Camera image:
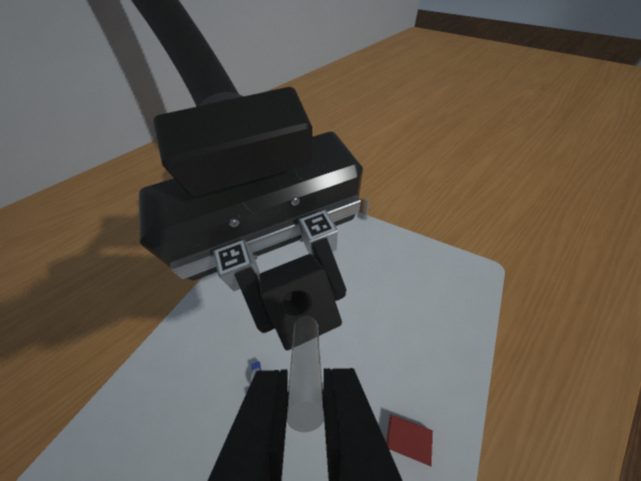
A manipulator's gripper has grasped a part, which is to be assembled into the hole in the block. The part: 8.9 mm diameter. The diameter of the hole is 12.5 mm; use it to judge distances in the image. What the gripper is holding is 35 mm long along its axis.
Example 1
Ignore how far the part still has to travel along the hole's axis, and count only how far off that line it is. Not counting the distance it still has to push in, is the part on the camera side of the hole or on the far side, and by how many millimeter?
On the camera side, 2 mm.

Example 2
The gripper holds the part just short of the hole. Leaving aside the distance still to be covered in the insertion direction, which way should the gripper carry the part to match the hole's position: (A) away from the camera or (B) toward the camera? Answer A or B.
A

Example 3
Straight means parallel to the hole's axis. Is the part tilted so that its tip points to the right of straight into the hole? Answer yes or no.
yes
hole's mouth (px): (296, 304)
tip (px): (305, 325)
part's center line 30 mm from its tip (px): (305, 396)
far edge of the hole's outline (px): (300, 315)
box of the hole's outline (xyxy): [282, 291, 309, 317]
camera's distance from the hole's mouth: 11.1 cm
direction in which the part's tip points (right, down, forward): [-0.06, -0.25, 0.97]
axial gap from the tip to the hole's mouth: 20 mm
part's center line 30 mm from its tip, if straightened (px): (332, 392)
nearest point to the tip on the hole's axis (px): (306, 330)
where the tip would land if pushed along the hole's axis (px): (296, 300)
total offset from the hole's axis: 2 mm
